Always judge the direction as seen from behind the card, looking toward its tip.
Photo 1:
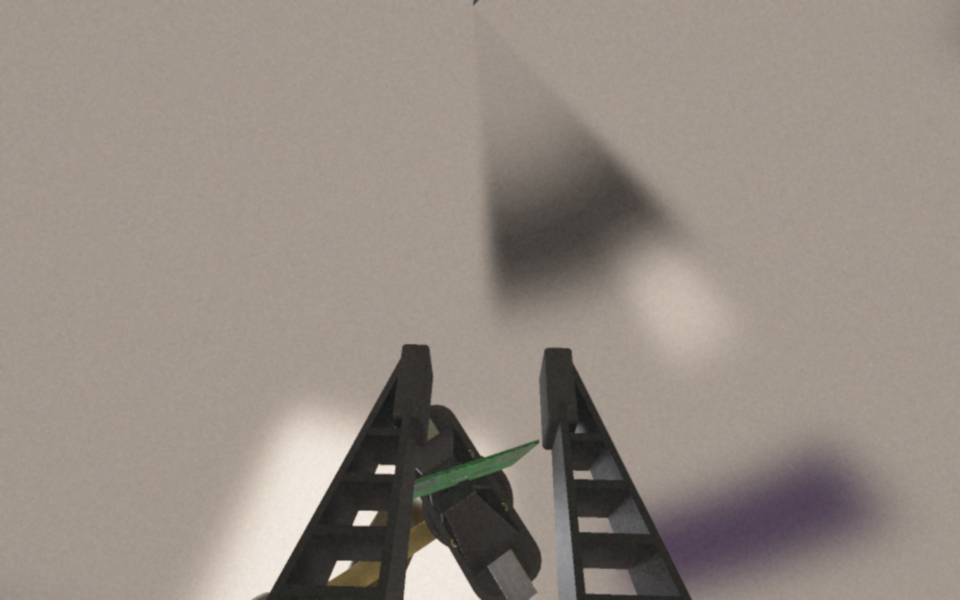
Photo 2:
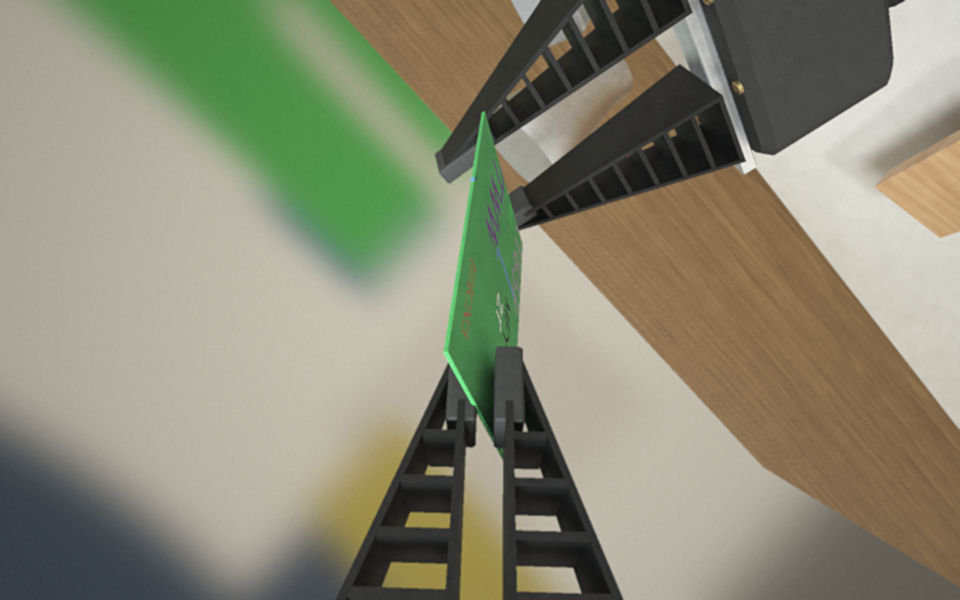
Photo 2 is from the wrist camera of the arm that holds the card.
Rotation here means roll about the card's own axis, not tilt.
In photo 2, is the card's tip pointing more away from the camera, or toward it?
Away
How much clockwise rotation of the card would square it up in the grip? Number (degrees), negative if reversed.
16
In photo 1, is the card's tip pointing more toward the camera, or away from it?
Toward
